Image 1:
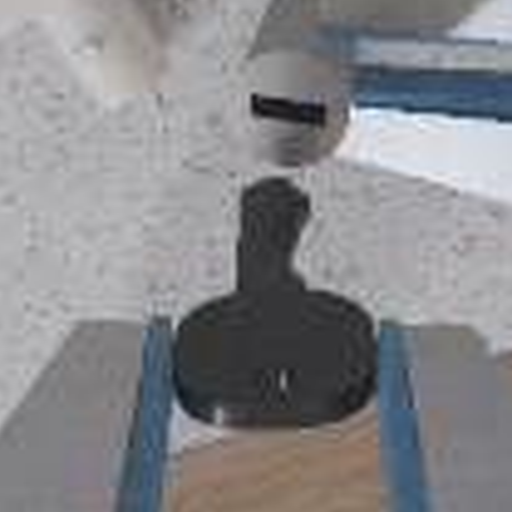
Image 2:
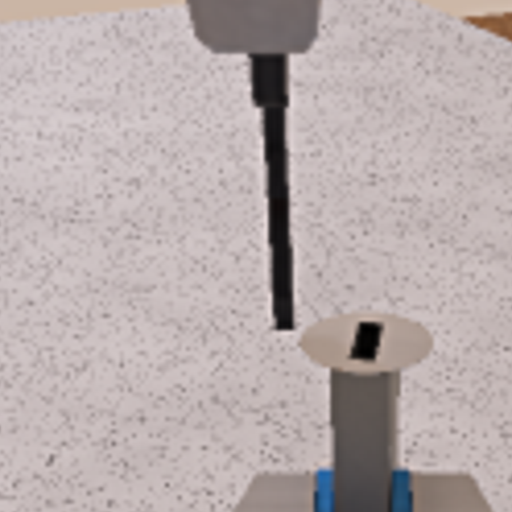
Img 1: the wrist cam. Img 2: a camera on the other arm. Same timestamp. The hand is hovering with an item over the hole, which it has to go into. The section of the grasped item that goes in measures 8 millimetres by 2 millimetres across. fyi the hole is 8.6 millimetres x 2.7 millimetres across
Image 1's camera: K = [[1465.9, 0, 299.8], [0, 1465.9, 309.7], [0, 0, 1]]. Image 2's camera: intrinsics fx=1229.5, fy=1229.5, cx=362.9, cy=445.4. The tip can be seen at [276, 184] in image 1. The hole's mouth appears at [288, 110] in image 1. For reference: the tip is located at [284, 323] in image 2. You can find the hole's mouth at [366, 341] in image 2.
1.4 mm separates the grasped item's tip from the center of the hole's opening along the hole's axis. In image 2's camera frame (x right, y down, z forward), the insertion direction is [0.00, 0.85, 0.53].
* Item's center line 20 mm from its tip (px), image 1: [275, 274]
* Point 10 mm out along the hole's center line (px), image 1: [275, 149]
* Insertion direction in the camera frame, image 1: [0.13, -0.53, 0.84]
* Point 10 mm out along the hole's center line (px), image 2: [366, 251]
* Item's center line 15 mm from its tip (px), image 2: [278, 194]
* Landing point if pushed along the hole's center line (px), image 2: [285, 336]
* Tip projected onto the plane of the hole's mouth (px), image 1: [278, 178]

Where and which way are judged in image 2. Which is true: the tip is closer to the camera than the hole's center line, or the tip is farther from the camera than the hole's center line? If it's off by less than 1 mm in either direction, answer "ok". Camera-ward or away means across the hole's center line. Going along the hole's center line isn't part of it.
Farther

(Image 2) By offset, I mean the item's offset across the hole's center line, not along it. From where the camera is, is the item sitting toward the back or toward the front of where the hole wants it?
back

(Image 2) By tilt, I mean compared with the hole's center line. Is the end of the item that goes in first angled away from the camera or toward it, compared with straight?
away

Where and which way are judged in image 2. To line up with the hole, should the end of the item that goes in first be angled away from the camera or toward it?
toward

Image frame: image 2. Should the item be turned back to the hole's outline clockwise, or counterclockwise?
clockwise

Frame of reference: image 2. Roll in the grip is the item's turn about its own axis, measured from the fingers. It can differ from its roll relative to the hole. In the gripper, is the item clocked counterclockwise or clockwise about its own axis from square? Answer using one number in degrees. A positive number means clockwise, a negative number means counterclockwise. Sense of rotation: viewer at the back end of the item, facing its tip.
-4

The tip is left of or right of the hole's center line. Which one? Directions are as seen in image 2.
Left
